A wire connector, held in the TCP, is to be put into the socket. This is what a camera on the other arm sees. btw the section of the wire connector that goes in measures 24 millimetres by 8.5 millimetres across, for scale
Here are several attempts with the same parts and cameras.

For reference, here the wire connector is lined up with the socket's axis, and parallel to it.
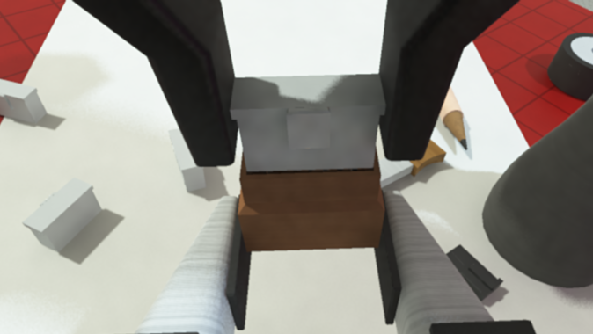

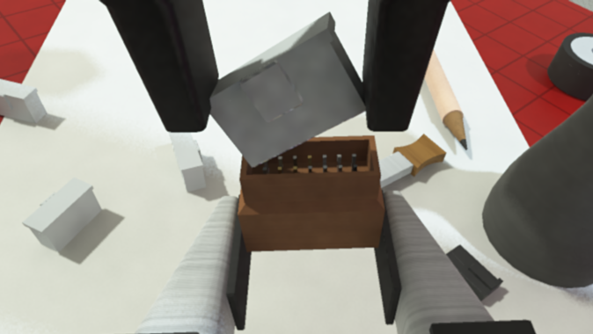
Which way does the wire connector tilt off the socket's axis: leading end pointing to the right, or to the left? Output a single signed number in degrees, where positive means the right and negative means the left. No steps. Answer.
+30
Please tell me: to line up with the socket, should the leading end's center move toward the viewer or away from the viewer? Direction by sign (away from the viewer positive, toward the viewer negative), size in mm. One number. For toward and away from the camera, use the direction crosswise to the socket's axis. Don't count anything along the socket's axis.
+0.1
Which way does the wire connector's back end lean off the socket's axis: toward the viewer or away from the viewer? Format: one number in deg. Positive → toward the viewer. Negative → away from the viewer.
-15
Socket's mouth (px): [309, 156]
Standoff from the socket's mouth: 6.8 mm

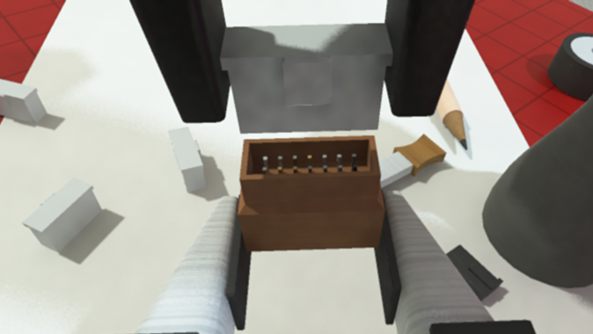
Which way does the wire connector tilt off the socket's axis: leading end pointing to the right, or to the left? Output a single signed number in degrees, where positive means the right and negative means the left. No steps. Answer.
0
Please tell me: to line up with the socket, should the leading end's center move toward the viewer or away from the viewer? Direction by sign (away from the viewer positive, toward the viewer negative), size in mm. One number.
-0.2
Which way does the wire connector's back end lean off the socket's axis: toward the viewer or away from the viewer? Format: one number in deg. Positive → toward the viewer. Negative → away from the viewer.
0
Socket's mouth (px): [309, 156]
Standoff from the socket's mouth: 9.5 mm

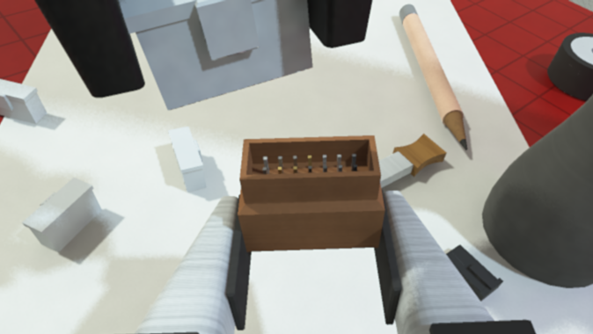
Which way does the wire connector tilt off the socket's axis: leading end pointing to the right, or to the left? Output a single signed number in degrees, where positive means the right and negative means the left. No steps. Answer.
+3
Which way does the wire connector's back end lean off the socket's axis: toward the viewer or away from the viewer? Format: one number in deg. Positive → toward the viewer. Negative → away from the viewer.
-1
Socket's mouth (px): [309, 156]
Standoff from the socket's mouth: 18.4 mm

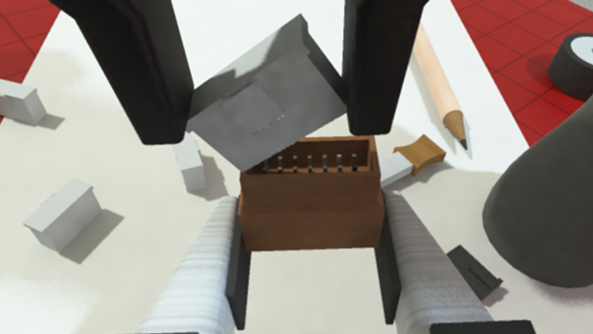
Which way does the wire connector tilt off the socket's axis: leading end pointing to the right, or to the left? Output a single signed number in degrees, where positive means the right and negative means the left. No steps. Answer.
+34
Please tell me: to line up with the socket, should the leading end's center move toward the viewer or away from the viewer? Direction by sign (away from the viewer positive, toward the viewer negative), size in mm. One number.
-0.4
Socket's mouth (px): [309, 156]
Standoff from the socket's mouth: 6.7 mm

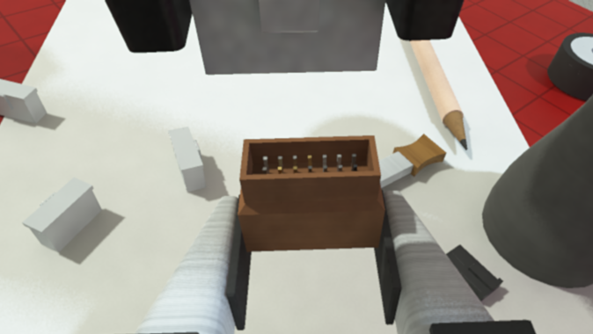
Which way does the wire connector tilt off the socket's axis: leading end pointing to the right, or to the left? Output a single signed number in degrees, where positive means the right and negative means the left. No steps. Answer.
-1
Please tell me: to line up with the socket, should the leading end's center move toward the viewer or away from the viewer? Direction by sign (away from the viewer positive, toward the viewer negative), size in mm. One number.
+4.6
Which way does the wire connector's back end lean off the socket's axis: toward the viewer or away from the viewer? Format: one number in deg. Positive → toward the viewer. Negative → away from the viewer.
0
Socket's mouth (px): [309, 156]
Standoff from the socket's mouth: 24.4 mm

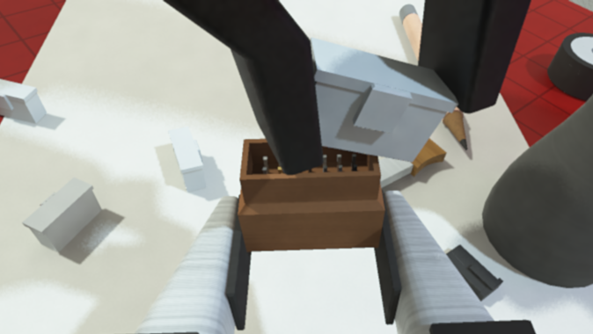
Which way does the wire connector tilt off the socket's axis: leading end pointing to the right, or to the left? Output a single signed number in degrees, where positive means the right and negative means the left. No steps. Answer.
-20
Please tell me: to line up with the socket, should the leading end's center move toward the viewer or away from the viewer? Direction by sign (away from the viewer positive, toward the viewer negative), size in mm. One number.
-1.0
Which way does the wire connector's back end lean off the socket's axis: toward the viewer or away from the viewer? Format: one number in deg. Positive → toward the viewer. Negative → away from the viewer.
-2
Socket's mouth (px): [309, 156]
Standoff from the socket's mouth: 4.2 mm

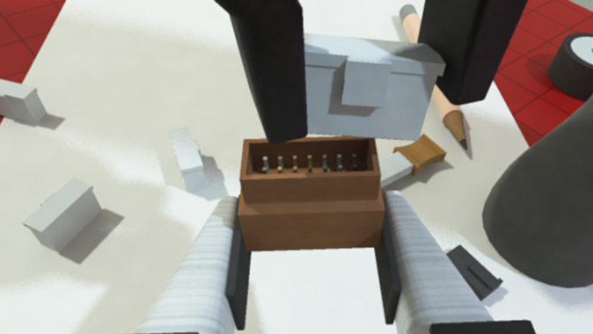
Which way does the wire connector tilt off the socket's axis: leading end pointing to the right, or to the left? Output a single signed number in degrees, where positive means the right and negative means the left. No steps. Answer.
-6
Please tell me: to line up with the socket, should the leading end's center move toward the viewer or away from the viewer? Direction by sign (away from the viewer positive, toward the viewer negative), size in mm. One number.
-2.7
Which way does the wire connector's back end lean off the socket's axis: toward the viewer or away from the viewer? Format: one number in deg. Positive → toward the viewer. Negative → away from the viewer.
-11
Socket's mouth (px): [309, 156]
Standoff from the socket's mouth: 5.5 mm
